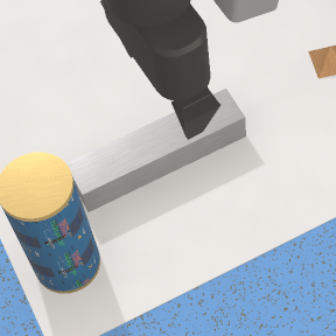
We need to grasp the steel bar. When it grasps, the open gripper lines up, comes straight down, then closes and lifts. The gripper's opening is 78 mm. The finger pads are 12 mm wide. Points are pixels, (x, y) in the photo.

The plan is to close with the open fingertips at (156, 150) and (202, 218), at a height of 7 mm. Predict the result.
A finger hits the steel bar on the way in.
